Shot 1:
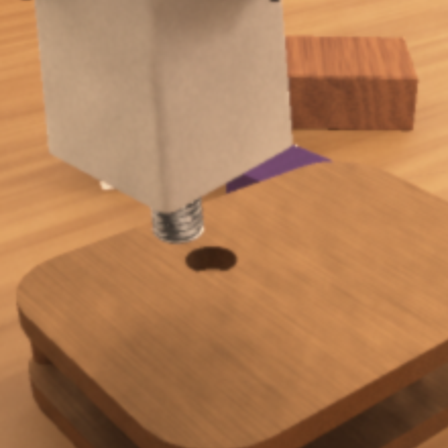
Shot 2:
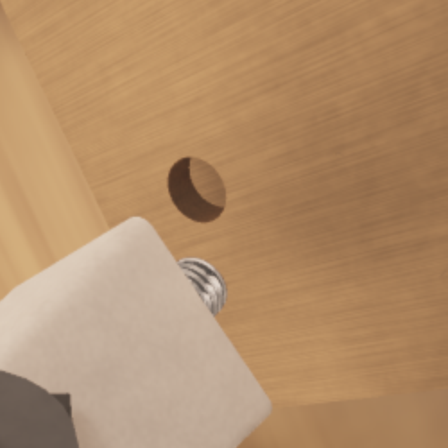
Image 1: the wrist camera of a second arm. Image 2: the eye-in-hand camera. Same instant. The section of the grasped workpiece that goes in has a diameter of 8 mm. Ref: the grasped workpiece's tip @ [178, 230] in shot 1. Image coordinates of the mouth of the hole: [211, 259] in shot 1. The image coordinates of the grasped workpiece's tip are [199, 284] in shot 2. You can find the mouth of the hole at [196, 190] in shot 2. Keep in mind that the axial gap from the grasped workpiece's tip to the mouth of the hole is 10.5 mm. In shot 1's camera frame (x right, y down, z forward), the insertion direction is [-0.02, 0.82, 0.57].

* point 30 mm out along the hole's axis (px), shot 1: [205, 88]
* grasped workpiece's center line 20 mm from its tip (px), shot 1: [168, 112]
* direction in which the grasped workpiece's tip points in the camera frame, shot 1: [0.00, 0.78, 0.63]
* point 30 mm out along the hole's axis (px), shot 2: [40, 300]
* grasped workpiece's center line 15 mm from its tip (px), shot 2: [130, 350]
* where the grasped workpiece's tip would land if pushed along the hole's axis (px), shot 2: [249, 246]
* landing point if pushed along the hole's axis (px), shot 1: [181, 288]

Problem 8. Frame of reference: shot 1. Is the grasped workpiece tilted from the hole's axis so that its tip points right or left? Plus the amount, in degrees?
1° right

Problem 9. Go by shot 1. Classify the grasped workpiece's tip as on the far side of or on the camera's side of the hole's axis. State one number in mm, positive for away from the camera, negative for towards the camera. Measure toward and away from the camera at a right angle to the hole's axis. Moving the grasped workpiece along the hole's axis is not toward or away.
-8.3

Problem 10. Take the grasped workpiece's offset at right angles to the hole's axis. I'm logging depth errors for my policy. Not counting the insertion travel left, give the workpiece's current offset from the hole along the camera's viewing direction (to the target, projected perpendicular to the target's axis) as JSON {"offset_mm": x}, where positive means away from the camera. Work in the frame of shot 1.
{"offset_mm": -8.3}

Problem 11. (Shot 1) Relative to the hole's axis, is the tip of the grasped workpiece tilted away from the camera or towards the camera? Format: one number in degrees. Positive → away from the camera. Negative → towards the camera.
4

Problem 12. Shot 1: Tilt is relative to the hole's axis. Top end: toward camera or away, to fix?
away

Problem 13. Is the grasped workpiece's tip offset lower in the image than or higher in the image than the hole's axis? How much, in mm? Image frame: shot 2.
9.6 mm lower
